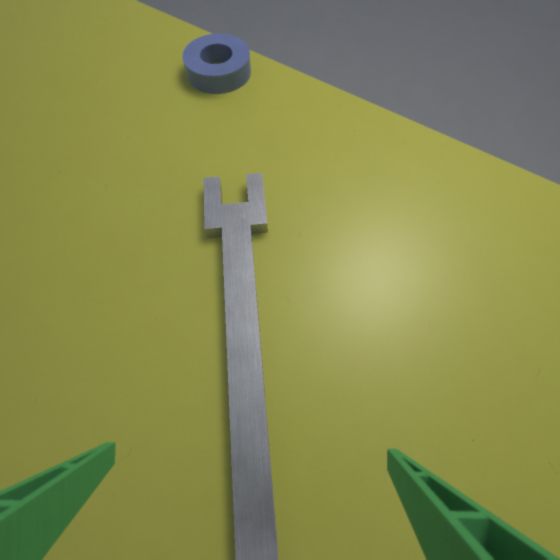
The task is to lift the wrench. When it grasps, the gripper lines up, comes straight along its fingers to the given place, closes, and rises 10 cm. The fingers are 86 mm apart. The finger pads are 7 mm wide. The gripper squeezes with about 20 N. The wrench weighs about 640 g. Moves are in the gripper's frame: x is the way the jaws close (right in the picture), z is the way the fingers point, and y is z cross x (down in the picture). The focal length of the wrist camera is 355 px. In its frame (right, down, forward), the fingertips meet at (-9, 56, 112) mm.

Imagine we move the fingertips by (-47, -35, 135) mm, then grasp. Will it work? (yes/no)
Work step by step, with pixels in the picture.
Open fingertips: (142, 308) and (264, 310)
Their height above the table: 5 mm
Way in: clear.
The fingers overlap it by 11 mm from their tips.
Width at the pads: 21 mm
Once gripped, the pads press on it head-on.
Weight: about 640 g
Center of mass: (242, 313)
The pads can hold that.
Answer: yes
